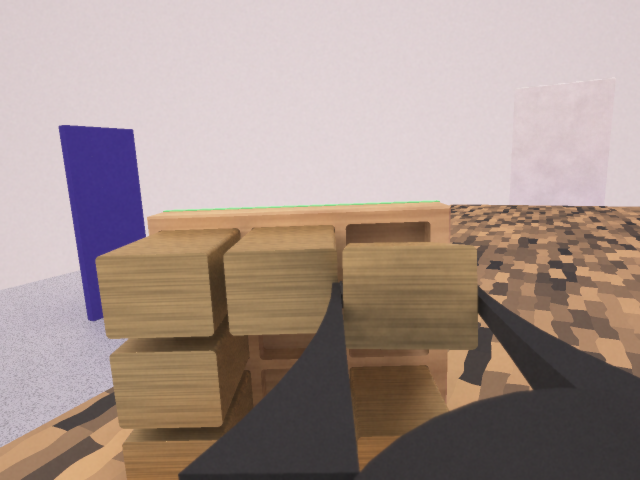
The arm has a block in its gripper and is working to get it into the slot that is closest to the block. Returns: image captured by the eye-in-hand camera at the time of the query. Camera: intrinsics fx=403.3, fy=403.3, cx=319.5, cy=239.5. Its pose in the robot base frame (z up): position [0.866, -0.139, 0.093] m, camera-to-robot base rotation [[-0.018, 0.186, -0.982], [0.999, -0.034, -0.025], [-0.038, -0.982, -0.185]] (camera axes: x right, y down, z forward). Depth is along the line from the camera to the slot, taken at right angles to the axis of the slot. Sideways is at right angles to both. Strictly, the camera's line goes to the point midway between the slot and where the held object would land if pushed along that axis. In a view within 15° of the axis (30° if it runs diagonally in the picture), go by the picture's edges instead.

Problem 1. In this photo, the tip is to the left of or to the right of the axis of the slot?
Left

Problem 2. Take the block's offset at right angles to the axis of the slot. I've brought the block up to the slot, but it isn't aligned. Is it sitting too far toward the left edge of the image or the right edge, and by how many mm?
The left edge, 5.6 mm

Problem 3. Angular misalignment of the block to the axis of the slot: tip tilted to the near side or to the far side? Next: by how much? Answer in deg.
Far side, 11°

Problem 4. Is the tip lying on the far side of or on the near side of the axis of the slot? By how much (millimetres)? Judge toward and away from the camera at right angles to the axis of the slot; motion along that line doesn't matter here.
Far side, 8.1 mm

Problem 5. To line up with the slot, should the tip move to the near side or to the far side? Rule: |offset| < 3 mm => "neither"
Near side

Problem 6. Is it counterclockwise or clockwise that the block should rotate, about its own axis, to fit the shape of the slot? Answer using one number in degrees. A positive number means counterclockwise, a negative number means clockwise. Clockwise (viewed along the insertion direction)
+1

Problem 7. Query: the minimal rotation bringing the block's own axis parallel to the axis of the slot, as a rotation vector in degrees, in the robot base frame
[0, 10, 3]

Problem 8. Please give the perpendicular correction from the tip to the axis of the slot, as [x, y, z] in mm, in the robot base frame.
[0.0, 0.8, 9.9]

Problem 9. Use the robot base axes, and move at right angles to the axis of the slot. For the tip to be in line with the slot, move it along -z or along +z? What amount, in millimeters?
+z, 9.9 mm
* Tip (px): (389, 276)
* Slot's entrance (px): (388, 255)
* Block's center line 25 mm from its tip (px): (394, 280)
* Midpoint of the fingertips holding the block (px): (400, 286)
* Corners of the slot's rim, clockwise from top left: (345, 224), (430, 221), (429, 285), (347, 288)
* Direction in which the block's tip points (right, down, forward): [0.08, -0.01, 1.00]
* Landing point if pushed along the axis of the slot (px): (386, 270)
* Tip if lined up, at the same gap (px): (391, 259)
